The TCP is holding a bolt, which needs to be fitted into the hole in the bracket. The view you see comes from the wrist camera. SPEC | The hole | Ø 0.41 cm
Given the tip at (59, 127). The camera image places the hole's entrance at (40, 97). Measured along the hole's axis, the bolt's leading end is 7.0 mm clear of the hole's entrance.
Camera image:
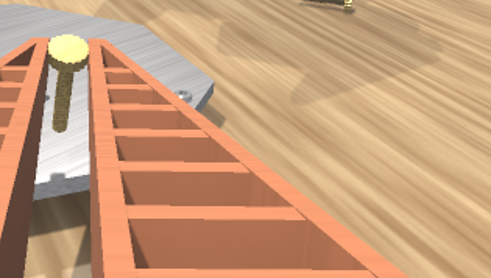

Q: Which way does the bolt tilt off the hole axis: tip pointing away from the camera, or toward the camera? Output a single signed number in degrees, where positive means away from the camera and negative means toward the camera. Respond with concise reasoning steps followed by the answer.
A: If it were straight, the bolt would be seen about 62° from end-on
It's seen about 41° from end-on
Its top leans 62 - 41 = 21° toward the camera, so its tip points away from the camera
So: 21

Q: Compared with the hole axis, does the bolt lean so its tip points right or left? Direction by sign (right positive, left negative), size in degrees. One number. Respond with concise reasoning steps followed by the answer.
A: Tip at (59, 127)
20 mm back along its center line: (68, 49)
If it were straight, that would be at (60, 27)
The difference has a component of 7.3 px right
At about 5.72 px/mm, that's 7.3 / 5.72 = 1.3 mm
Its top leans asin(1.3 / 20) = 4° that way, so its tip points left
So: -4

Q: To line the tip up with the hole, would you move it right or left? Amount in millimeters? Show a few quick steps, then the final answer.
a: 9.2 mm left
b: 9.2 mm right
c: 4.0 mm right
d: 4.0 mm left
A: Tip at (59, 127), hole at (40, 97)
Gap along the axis ≈ 7.0 mm
Pushed straight in, it lands at (59, 159)
Its miss has a component of 18.8 px right
Scale that way ≈ 4.75 px/mm
Offset = 18.8 / 4.75 = 4.0 mm
So: d

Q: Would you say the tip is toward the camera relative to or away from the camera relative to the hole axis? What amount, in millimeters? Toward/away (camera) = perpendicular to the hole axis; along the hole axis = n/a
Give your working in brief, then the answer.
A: Tip at (59, 127), hole at (40, 97)
Gap along the axis ≈ 7.0 mm
Pushed straight in, it lands at (59, 159)
Its miss has a component of 61.4 px toward the camera
Scale that way ≈ 2.24 px/mm
Offset = 61.4 / 2.24 = 27.4 mm
So: Toward, 27.4 mm
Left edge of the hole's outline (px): (31, 97)
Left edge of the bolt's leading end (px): (51, 126)
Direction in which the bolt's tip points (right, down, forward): [-0.12, 0.74, 0.66]
